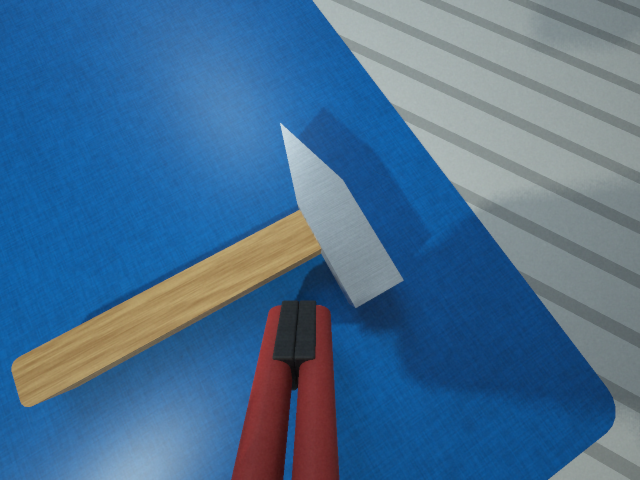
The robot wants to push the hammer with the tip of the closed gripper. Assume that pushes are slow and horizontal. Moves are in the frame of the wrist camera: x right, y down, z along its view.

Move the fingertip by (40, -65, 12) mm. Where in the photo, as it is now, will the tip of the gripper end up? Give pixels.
(376, 190)

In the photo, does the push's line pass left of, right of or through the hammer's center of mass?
Right of it

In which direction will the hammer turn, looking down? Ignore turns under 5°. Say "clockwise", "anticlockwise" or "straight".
anticlockwise

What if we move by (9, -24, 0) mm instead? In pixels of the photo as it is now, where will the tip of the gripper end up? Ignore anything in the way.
(318, 268)
